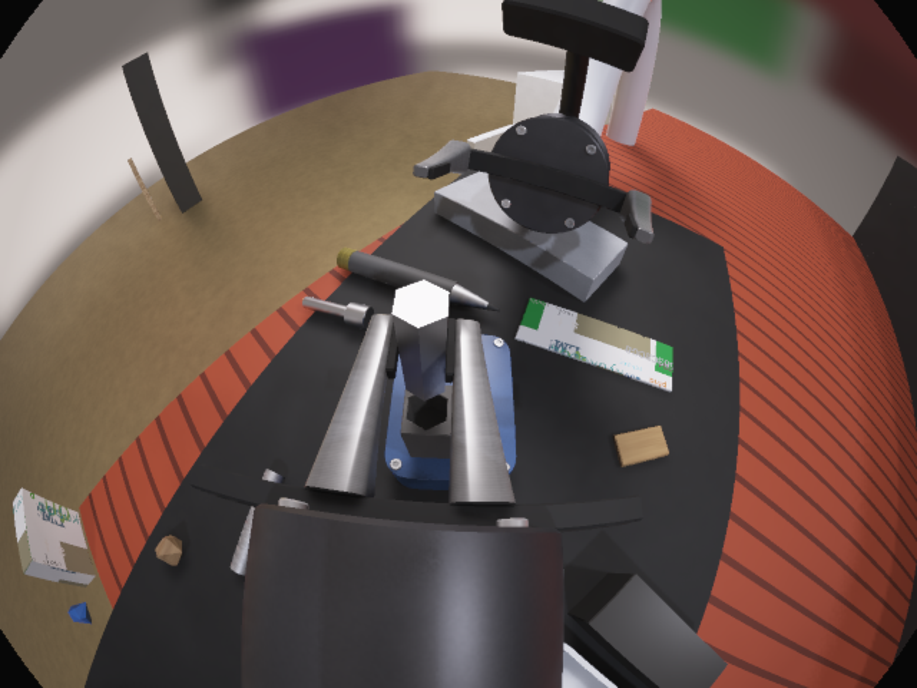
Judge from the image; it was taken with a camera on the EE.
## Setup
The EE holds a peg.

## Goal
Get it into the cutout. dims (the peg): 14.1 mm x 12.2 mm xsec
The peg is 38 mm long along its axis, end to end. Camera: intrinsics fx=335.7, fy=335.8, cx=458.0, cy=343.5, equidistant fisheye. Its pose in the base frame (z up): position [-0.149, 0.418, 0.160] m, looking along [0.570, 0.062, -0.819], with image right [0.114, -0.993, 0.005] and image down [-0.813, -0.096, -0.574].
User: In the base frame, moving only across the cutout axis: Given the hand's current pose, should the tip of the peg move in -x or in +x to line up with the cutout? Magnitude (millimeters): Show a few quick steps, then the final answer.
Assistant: Move right ≈ -1.2 mm, along [0.31, -0.95, 0.00]
Move away from the camera ≈ -4.0 mm, along [0.95, 0.31, 0.00]
x: -1.2 × 0.31 + -4.0 × 0.95 = -4.2 mm
Answer: 4.2 mm -x
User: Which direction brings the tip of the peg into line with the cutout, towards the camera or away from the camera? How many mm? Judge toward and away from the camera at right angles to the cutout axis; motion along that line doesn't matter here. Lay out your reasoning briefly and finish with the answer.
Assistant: Lower end at (425, 380), cutout at (427, 408)
Gap along the axis ≈ 12.5 mm
Pushed straight in, it lands at (428, 398)
Its miss has a component of 10.4 px away from the camera
Scale that way ≈ 2.58 px/mm
Offset = 10.4 / 2.58 = 4.0 mm
Answer: 4.0 mm towards
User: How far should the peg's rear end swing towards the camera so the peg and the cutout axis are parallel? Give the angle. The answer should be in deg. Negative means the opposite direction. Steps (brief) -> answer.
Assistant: If it were straight, the peg would be seen about 29° from end-on
It's seen about 27° from end-on
Its rear end leans 29 - 27 = 2° towards the camera, so its lower end points away from the camera
Answer: -2
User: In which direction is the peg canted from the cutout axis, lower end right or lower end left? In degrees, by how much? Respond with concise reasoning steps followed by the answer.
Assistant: Lower end at (425, 380)
30 mm back along its center line: (422, 324)
If it were straight, that would be at (416, 322)
The difference has a component of 5.1 px right
At about 4.07 px/mm, that's 5.1 / 4.07 = 1.3 mm
Its rear end leans asin(1.3 / 30) = 2° that way, so its lower end points left
Answer: 2 degrees left
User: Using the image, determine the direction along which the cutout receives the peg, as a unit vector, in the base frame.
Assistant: [0.00, 0.00, -1.00]
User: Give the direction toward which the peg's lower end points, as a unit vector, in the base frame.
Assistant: [0.02, 0.05, -1.00]
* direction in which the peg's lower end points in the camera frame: [-0.05, 0.55, 0.83]
